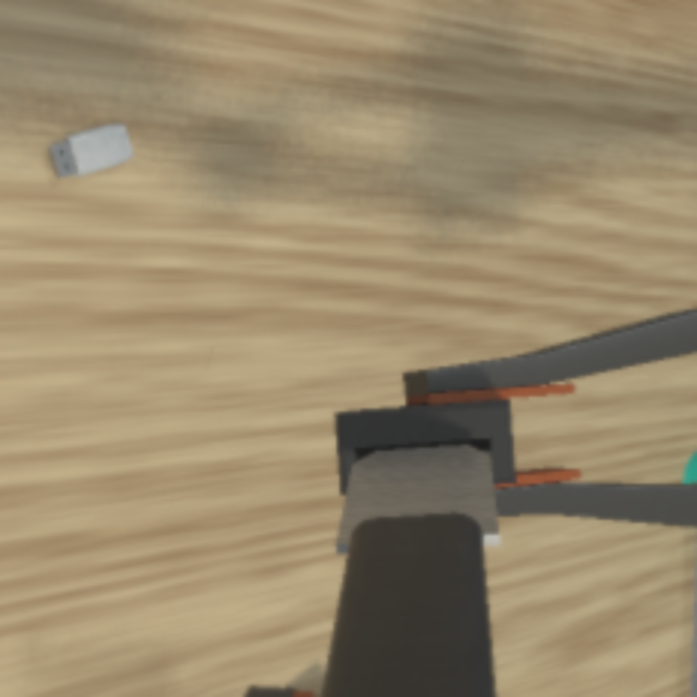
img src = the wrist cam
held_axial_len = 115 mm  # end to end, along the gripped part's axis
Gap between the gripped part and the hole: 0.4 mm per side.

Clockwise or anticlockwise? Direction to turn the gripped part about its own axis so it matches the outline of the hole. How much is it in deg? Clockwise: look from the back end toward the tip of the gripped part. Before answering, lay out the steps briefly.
Across its tip, its midline runs from (376, 453) to (467, 447)
Matched to the hole, that would run from (376, 453) to (467, 447)
So it's rolled about 0°
=> 0°

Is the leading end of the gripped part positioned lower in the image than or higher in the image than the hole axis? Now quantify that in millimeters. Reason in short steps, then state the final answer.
Tip at (421, 450), hole at (423, 449)
Gap along the axis ≈ 2.0 mm
Pushed straight in, it lands at (421, 449)
Its miss has a component of 0.3 px toward the bottom of the picture
Scale that way ≈ 5.02 px/mm
Offset = 0.3 / 5.02 = 0.1 mm
=> 0.1 mm lower

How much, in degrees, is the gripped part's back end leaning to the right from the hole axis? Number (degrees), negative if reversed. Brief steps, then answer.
Tip at (421, 450)
50 mm back along its center line: (416, 555)
If it were straight, that would be at (420, 464)
The difference has a component of 3.9 px to the left
At about 6.46 px/mm, that's 3.9 / 6.46 = 0.6 mm
Its back end leans asin(0.6 / 50) = 1° that way, so its tip points to the right
=> -1

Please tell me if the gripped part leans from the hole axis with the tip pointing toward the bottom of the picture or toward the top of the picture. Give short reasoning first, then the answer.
Tip at (421, 450)
50 mm back along its center line: (416, 555)
If it were straight, that would be at (420, 464)
The difference has a component of 91.9 px toward the bottom of the picture
At about 6.42 px/mm, that's 91.9 / 6.42 = 14.3 mm
Its back end leans asin(14.3 / 50) = 17° that way, so its tip points toward the top of the picture
=> up

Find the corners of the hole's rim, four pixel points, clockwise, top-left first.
(354, 447), (490, 437), (491, 450), (355, 460)

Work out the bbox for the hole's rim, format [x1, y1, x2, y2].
[354, 437, 491, 460]

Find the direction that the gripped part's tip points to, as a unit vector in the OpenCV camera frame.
[0.07, -0.33, 0.94]

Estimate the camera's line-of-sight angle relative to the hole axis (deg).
3

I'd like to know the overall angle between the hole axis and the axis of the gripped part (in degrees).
17
